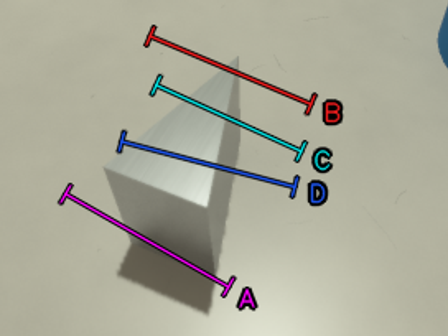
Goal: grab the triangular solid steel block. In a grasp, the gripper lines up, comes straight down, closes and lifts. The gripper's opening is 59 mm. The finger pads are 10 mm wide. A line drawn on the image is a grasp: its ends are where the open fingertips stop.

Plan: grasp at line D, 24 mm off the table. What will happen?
It's held firmly, and lifts cleanly.
